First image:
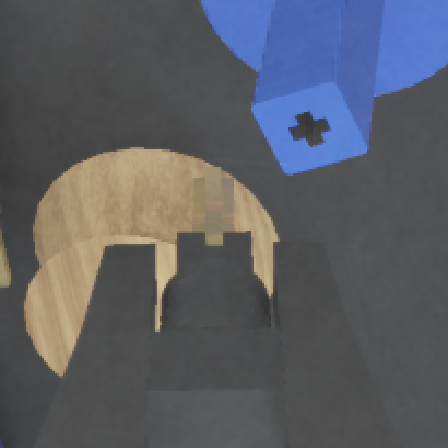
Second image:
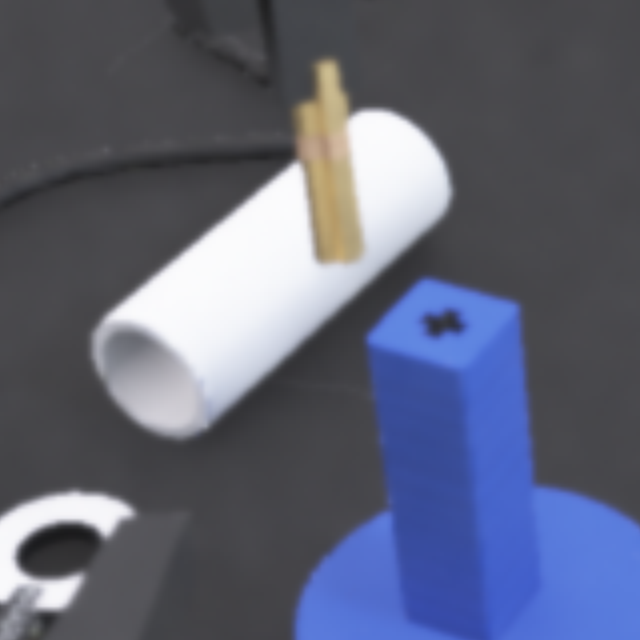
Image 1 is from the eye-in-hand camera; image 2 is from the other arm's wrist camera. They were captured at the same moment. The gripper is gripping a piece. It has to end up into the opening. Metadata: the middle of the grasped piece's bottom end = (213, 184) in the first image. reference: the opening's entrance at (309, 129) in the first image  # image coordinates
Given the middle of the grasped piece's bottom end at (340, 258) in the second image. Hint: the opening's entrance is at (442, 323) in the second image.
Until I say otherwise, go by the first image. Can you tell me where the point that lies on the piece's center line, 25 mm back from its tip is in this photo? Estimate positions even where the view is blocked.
(214, 291)

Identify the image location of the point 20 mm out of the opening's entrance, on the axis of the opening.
(291, 244)

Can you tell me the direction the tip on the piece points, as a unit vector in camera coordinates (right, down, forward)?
[-0.03, -0.38, 0.93]

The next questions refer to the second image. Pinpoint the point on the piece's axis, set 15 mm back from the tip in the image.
(317, 86)

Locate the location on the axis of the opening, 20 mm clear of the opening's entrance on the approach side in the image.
(422, 133)

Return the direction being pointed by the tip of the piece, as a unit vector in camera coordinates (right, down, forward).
[0.07, 0.93, 0.37]

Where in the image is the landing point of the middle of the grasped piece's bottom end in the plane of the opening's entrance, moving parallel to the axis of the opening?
(355, 364)

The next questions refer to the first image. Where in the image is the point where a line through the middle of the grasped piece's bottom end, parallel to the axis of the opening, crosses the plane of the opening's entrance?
(227, 121)

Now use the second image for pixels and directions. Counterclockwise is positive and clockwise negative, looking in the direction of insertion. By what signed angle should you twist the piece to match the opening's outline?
+23°

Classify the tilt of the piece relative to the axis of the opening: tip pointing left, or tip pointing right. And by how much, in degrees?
0 degrees

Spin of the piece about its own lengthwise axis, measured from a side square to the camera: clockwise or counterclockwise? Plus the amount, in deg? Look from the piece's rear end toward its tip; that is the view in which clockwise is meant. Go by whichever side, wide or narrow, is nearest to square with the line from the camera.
Hard to tell from this view: probably between 9 degrees counterclockwise and 42 degrees counterclockwise. I'd look again from closer, or from another side.

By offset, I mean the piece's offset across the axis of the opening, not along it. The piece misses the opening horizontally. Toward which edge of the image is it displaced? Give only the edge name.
left

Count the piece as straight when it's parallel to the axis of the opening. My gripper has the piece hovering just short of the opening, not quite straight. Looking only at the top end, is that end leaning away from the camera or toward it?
Away from the camera.

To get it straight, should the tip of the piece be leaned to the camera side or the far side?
Lean it 16° to the far side.

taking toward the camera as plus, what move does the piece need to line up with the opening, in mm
-4 mm

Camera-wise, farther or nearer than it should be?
Nearer

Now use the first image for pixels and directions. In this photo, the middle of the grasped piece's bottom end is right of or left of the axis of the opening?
left
